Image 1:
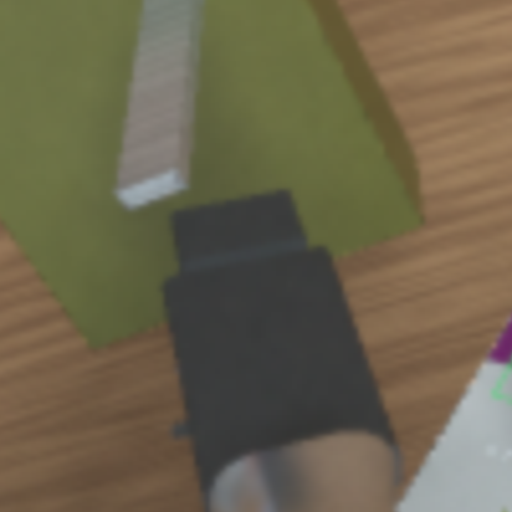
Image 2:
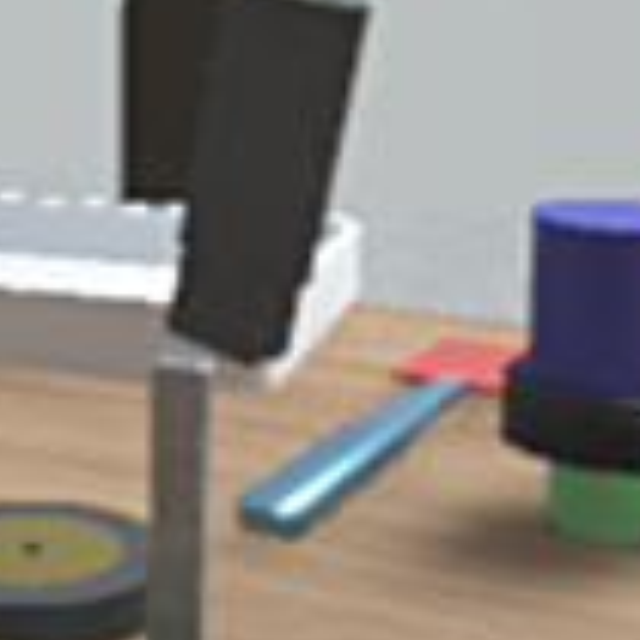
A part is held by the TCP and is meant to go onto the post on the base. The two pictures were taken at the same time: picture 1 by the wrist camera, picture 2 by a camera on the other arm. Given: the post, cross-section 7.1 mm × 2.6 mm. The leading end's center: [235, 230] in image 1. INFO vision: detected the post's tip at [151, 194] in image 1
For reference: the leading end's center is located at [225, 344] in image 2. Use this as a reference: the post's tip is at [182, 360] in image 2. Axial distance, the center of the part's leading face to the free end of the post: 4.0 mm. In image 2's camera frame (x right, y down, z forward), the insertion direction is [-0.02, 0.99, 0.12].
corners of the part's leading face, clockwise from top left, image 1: [168, 210], [290, 186], [298, 250], [180, 274]
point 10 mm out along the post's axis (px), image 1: [144, 251]
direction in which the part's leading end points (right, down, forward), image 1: [-0.33, -0.46, 0.82]
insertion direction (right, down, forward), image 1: [-0.16, -0.53, 0.83]
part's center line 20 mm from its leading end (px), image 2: [260, 179]
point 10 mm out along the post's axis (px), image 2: [184, 278]
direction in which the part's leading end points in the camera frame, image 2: [-0.18, 0.96, 0.19]
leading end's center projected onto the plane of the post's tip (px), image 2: [224, 378]
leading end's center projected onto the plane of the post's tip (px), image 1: [236, 208]

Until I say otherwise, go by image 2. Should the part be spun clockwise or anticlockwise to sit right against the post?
anticlockwise

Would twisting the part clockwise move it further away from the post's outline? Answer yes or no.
Yes

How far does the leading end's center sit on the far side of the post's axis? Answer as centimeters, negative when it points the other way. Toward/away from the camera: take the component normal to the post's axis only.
-0.8

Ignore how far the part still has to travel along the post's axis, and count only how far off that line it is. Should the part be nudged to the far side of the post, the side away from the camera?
Yes

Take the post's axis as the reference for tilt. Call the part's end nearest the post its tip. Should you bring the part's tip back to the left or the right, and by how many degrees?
The right, 9.8°

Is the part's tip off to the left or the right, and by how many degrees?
The left, 9.8°

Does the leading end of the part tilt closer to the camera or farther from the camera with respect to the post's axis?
farther
